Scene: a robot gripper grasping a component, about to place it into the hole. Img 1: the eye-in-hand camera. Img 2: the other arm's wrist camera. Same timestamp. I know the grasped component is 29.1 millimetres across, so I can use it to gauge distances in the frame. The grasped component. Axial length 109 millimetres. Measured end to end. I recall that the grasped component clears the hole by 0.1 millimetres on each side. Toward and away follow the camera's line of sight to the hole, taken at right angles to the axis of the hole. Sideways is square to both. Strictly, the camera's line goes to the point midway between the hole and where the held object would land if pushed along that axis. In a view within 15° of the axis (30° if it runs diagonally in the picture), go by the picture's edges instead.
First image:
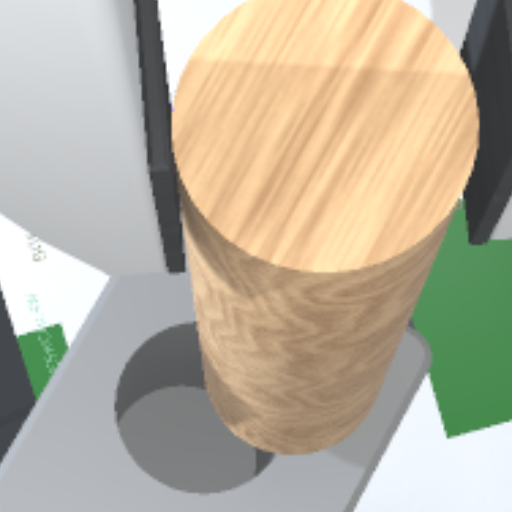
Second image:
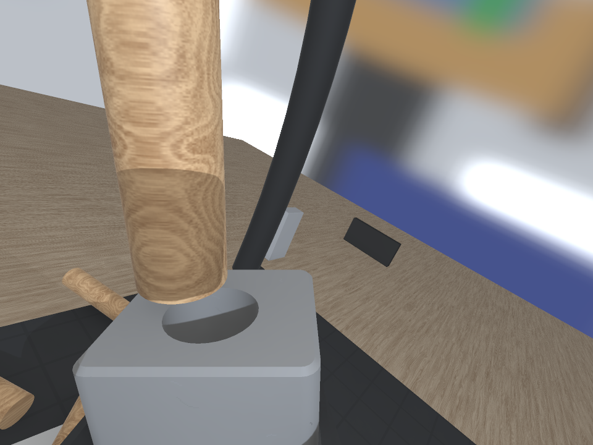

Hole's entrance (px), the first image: (202, 406)
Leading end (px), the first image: (292, 367)
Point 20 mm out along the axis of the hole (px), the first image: (212, 381)
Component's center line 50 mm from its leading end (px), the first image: (303, 287)
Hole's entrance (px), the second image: (212, 311)
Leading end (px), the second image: (183, 276)
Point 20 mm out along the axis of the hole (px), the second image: (206, 253)
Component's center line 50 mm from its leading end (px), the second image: (168, 122)
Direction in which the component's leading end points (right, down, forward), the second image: [-0.06, 0.92, 0.40]
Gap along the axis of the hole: 7.0 mm
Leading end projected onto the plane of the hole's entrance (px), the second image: (185, 294)
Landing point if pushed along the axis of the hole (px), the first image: (287, 376)
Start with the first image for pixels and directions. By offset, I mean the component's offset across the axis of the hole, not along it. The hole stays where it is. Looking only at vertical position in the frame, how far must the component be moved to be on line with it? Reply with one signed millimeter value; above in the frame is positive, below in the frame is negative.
-5.3 mm
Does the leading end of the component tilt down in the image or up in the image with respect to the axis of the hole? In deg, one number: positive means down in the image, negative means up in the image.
-0.7
